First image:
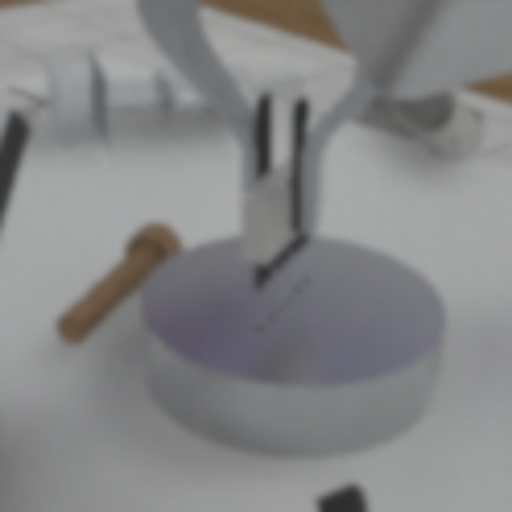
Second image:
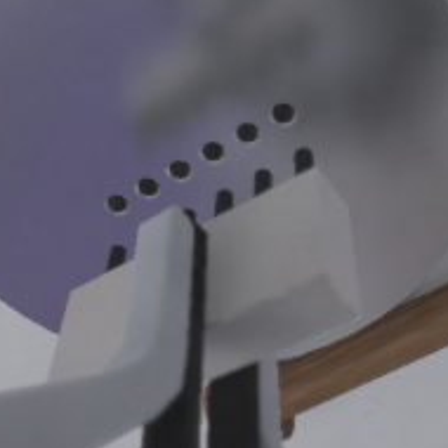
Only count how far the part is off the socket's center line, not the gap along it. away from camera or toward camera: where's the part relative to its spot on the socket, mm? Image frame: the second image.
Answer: toward camera, 1.9 mm

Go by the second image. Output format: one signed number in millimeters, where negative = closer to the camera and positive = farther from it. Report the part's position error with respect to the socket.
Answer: -1.9

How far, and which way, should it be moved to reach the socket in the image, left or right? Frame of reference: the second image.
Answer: 1.9 mm left

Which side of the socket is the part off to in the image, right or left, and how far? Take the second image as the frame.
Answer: Right, 1.9 mm

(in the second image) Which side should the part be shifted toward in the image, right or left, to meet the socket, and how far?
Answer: Left, 1.9 mm
